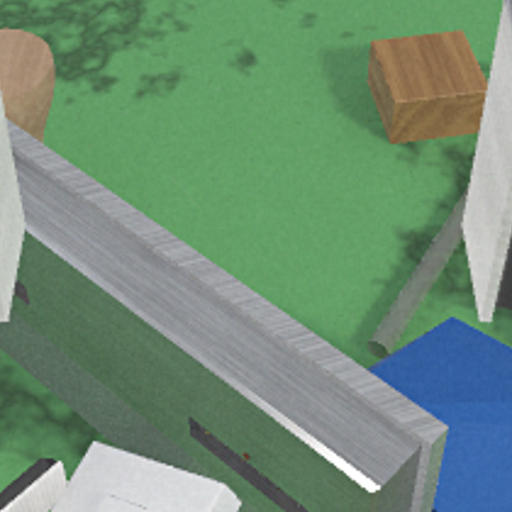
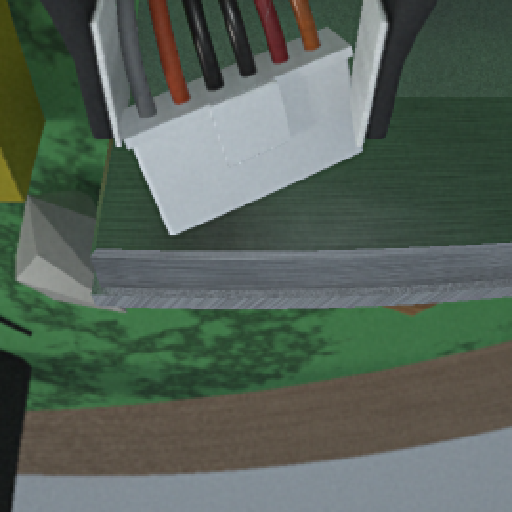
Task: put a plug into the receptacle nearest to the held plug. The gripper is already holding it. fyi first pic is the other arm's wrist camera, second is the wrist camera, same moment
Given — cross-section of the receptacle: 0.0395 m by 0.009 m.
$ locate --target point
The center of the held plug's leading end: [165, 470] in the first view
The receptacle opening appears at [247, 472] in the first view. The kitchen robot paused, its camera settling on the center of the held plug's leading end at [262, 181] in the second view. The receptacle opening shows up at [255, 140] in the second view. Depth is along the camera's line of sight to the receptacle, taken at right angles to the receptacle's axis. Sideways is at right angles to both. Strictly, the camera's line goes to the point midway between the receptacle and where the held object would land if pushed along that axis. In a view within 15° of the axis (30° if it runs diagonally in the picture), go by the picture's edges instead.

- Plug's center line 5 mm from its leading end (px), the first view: [153, 490]
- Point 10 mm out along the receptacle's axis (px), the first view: [219, 499]
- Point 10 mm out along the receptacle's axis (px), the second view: [256, 112]
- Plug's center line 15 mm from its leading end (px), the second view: [243, 117]
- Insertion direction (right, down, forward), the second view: [0.00, 0.70, 0.71]
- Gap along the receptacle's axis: 25 mm
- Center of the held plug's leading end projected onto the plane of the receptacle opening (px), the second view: [258, 250]
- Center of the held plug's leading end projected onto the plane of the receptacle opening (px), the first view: [244, 397]
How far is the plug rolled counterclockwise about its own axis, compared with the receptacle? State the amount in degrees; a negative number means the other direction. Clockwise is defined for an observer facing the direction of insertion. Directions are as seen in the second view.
22
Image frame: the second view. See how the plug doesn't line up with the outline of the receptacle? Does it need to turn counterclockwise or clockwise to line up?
clockwise
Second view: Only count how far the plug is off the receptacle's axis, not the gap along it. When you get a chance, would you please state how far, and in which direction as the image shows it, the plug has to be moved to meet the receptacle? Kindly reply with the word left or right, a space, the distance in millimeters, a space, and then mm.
left 2 mm
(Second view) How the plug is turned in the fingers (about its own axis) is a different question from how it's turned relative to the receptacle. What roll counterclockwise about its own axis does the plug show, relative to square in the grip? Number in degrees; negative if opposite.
21
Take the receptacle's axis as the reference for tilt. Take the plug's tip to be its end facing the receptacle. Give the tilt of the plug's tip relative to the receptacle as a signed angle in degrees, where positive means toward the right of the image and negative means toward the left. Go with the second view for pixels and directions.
+14°
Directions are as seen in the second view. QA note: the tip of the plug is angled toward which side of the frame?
Right
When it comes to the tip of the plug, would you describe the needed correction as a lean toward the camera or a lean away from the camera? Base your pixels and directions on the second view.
Away
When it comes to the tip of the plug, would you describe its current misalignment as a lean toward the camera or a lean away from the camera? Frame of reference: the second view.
Toward
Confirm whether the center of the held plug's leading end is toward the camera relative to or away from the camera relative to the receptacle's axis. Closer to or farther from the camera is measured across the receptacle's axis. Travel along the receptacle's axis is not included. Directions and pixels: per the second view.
Toward
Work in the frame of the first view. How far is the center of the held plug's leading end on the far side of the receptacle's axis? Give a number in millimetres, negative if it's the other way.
-29
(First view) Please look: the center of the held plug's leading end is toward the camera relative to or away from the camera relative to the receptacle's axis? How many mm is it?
29 mm toward
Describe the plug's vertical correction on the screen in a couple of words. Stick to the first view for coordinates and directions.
Move it down
